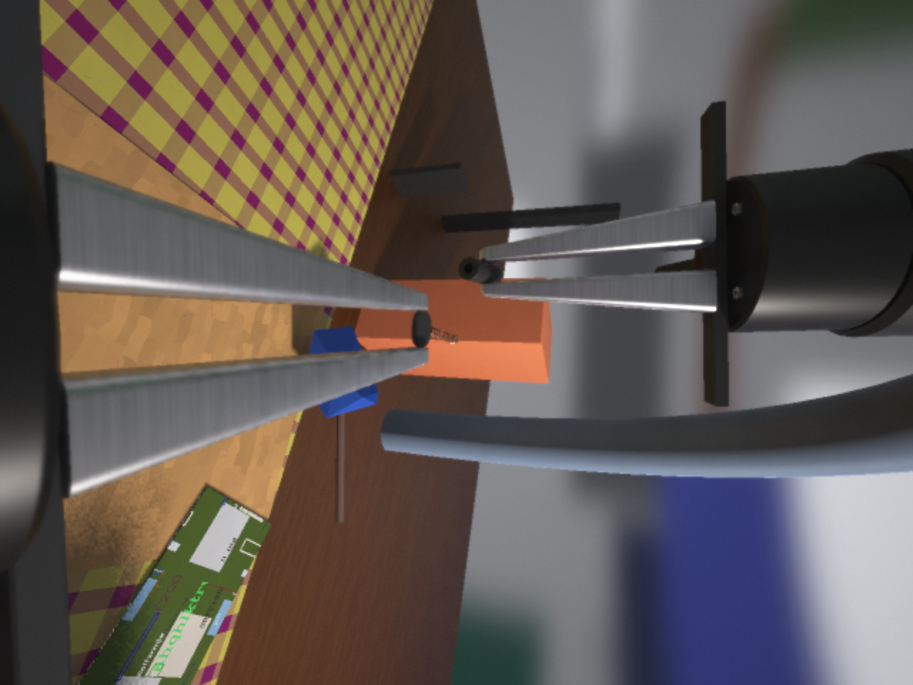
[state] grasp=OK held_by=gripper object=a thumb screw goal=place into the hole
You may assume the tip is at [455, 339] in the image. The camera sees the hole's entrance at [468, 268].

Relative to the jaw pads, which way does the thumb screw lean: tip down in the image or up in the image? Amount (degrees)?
down, 11°
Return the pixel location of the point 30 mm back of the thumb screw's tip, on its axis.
[417, 327]
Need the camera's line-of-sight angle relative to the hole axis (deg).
28°
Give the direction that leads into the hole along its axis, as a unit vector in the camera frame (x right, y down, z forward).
[0.47, -0.04, 0.88]
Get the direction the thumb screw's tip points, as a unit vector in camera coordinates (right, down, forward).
[0.47, 0.15, 0.87]
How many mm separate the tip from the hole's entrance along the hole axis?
10.6 mm
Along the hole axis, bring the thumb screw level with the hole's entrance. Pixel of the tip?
[466, 339]
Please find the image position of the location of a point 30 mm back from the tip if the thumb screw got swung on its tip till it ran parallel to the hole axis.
[417, 342]
